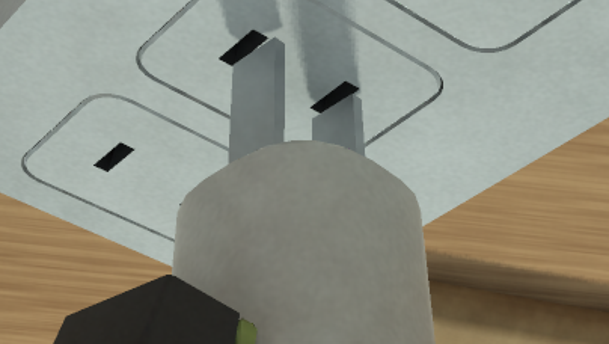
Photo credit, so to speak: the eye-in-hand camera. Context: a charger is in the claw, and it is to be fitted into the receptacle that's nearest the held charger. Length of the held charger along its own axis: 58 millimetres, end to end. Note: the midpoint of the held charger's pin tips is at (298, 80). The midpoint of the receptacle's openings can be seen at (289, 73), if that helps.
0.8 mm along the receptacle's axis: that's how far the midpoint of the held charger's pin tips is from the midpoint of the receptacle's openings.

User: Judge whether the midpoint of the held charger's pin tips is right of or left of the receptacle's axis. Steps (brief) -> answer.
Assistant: Tip at (298, 80), receptacle at (289, 73)
Gap along the axis ≈ 0.8 mm
Pushed straight in, it lands at (299, 74)
Its miss has a component of 9.7 px right
Scale that way ≈ 8.91 px/mm
Offset = 9.7 / 8.91 = 1.1 mm
So: Right

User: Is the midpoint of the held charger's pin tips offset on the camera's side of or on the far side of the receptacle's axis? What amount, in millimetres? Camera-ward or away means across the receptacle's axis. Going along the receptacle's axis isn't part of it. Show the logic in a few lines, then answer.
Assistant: Tip at (298, 80), receptacle at (289, 73)
Gap along the axis ≈ 0.8 mm
Pushed straight in, it lands at (299, 74)
Its miss has a component of 1.3 px towards the camera
Scale that way ≈ 5.56 px/mm
Offset = 1.3 / 5.56 = 0.2 mm
So: Camera's side, 0.2 mm

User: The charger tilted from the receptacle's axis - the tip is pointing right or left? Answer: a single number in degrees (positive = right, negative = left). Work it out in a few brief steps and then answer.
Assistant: Tip at (298, 80)
30 mm back along its center line: (301, 325)
If it were straight, that would be at (257, 335)
The difference has a component of 41.6 px right
At about 10.9 px/mm, that's 41.6 / 10.9 = 3.8 mm
Its tail end leans asin(3.8 / 30) = 7° that way, so its tip points left
So: -7

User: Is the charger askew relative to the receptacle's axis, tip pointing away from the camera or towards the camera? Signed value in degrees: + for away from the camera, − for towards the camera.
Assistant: +5

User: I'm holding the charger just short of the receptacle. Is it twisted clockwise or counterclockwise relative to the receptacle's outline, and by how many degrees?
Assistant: Clockwise, 11 degrees.

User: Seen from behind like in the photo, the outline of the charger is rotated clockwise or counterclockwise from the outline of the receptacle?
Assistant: clockwise
